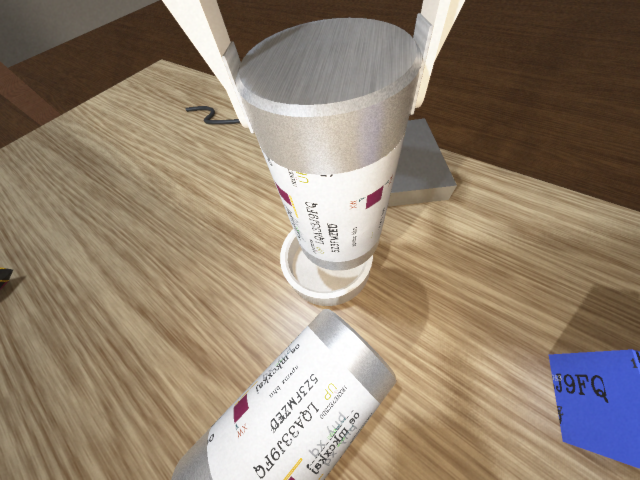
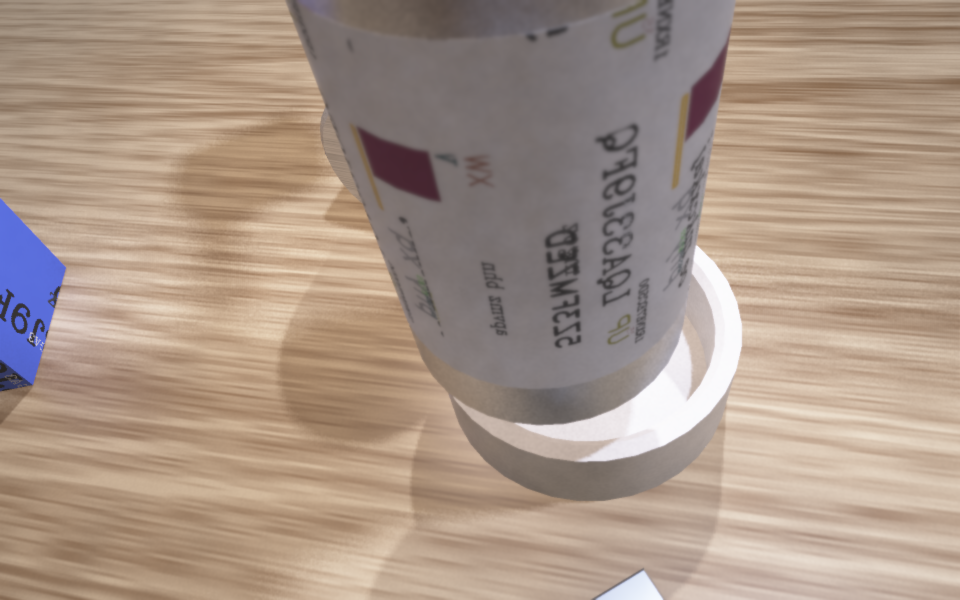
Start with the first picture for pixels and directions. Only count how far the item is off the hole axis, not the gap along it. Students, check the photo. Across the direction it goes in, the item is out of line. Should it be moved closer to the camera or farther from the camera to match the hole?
Closer
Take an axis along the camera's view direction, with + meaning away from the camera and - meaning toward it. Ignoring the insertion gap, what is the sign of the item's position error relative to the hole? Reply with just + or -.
+
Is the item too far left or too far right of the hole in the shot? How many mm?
Right, 12.3 mm
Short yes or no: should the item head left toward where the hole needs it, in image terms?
Yes
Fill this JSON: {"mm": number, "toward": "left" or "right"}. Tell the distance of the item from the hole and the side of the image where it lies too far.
{"mm": 12.3, "toward": "right"}
